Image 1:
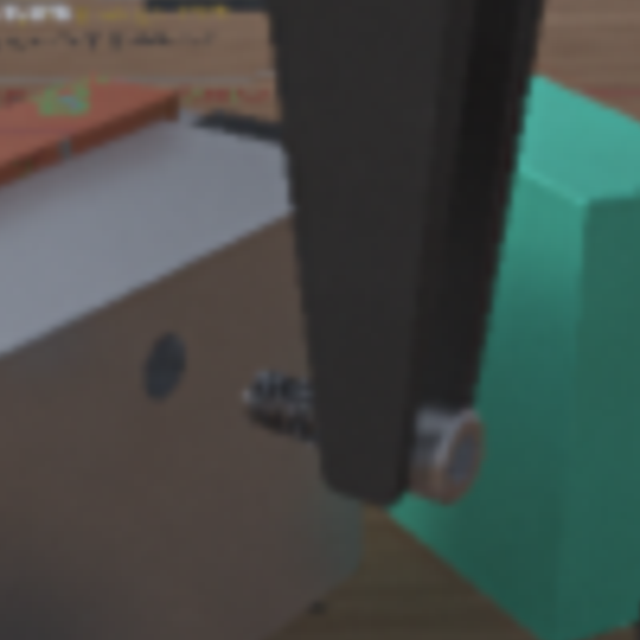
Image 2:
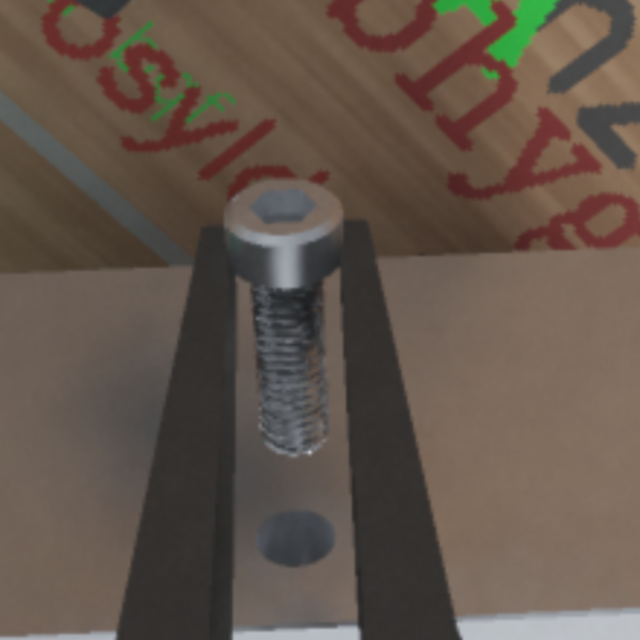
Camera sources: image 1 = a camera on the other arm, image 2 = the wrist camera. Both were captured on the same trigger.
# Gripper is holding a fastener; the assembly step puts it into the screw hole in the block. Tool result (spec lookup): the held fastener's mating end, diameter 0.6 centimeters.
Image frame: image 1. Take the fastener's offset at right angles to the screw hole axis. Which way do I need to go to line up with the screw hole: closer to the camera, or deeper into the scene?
Deeper into the scene.

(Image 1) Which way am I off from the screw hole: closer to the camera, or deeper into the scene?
Closer to the camera.
